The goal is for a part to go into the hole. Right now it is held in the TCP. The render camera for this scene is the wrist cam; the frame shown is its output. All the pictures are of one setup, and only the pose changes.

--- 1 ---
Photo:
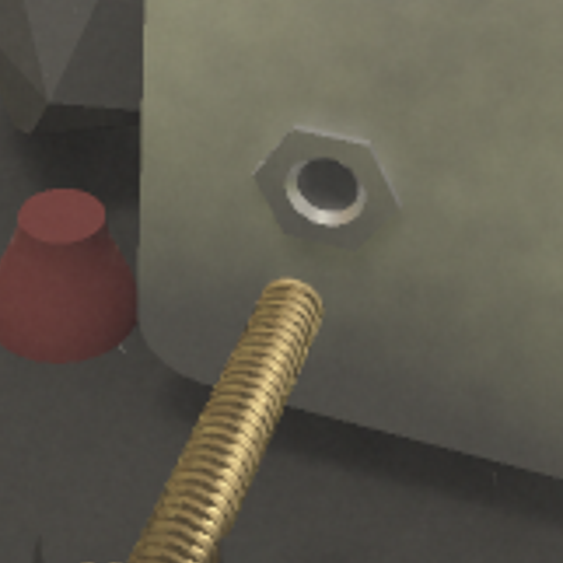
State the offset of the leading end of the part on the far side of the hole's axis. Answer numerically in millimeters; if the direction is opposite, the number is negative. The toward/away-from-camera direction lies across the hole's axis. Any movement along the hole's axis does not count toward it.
-5

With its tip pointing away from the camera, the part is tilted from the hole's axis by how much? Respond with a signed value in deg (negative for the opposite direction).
1
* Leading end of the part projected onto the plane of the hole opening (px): x=348, y=172

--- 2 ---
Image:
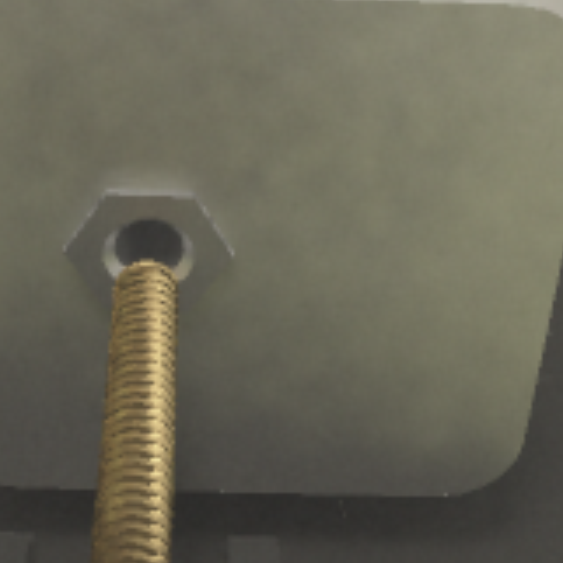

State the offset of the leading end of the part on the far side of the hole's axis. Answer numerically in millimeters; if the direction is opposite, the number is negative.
0

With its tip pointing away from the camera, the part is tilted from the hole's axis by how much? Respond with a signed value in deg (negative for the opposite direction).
0
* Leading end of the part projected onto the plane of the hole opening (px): x=148, y=255

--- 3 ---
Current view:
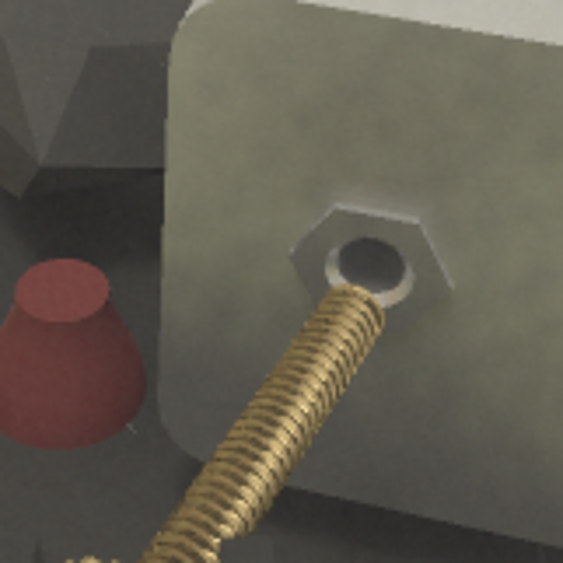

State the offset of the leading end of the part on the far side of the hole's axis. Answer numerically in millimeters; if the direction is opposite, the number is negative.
-4

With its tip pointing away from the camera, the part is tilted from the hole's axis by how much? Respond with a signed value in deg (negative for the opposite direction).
-3
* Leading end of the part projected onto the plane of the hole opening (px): x=372, y=245
